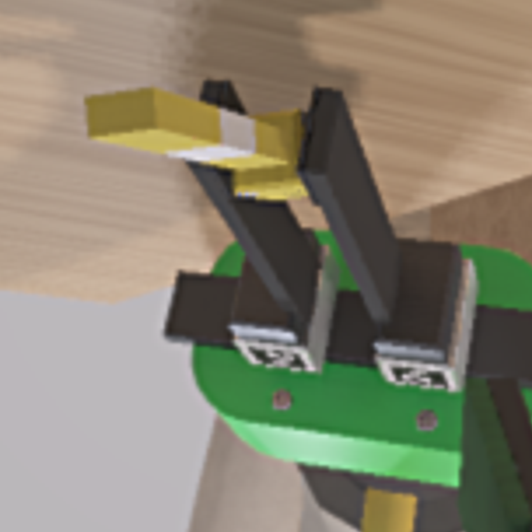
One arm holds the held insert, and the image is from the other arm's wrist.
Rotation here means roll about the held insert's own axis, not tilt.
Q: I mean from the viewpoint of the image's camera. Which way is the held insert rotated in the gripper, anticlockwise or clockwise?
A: anticlockwise
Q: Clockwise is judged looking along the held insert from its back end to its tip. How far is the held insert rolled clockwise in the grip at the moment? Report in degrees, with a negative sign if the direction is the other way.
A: 12
